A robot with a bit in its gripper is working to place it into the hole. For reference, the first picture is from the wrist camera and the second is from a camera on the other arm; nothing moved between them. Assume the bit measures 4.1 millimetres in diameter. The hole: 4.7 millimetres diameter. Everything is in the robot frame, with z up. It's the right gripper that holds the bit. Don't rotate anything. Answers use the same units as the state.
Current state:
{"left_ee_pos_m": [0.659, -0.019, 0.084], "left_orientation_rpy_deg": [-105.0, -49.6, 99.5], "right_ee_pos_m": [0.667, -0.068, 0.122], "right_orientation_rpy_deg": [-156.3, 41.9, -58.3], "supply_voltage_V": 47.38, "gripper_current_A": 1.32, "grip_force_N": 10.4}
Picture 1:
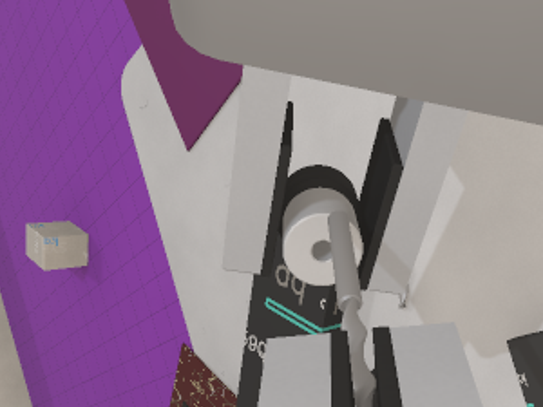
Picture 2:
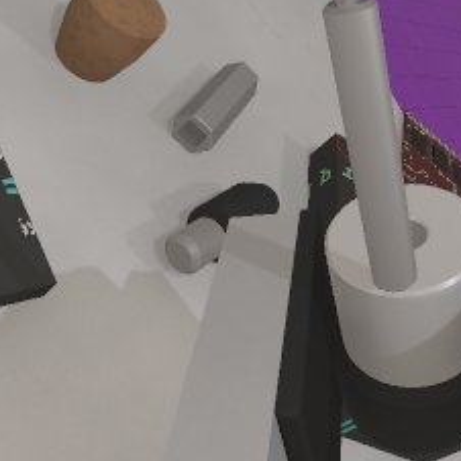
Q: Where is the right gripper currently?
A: [0.667, -0.068, 0.122]

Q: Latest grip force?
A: 10.4 N
